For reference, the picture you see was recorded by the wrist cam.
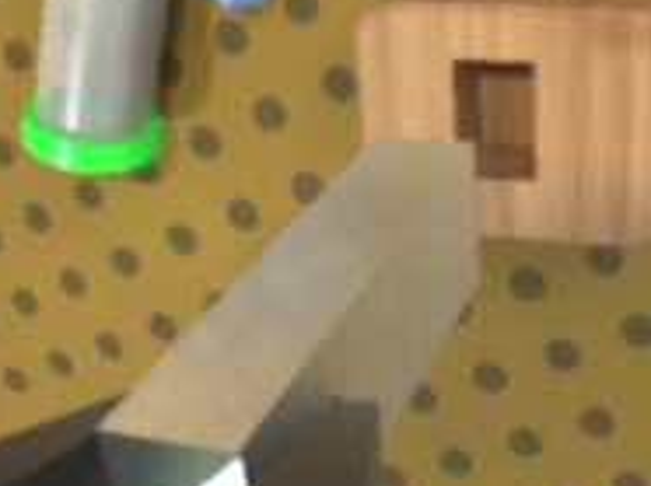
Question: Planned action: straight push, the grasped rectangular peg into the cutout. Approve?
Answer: Yes. It's lined up and straight, so guide it straight in.
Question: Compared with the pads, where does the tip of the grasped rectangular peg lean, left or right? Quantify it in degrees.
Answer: right, 10 degrees
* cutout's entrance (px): (494, 121)
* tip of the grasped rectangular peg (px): (428, 209)
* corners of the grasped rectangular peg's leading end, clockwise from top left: (376, 136), (473, 142), (479, 279), (386, 271)
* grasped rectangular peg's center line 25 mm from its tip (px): (376, 278)
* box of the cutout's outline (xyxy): [450, 58, 536, 182]
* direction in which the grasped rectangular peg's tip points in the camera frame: [0.17, -0.34, 0.93]
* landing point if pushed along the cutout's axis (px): (494, 121)
